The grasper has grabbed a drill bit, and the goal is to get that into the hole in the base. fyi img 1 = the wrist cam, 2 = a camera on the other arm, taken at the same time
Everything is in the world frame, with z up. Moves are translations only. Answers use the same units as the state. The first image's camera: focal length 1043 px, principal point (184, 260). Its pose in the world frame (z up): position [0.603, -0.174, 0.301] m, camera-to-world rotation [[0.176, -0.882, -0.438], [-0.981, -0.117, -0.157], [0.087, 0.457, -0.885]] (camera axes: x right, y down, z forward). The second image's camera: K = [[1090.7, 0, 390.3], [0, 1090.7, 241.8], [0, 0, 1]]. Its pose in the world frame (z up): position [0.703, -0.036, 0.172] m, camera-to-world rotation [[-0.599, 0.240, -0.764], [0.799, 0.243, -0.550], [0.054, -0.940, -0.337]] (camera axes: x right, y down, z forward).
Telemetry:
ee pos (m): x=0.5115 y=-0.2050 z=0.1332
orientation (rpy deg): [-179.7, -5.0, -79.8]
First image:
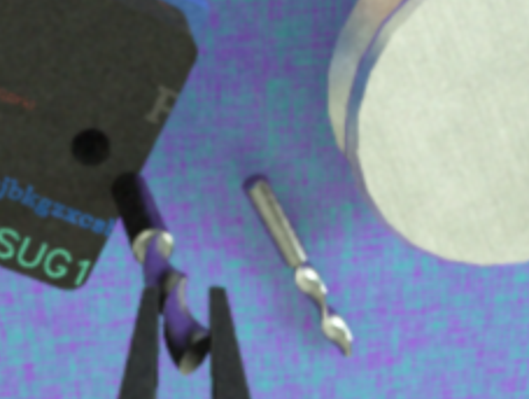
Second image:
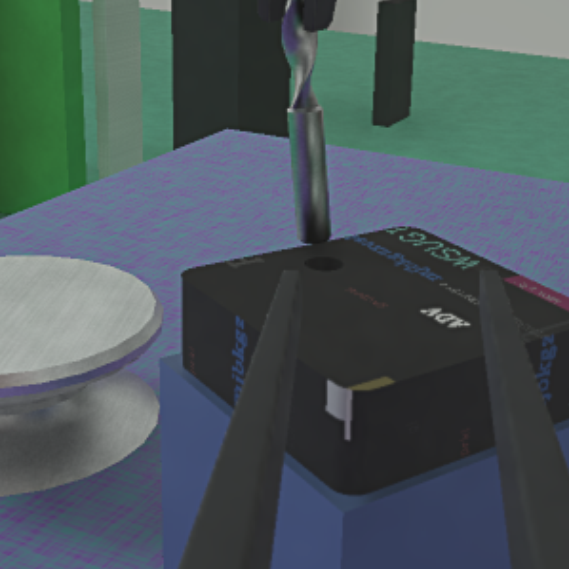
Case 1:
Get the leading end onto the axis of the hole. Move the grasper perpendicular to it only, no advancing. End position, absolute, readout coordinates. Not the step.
x=0.5193 y=-0.1954 z=0.1332
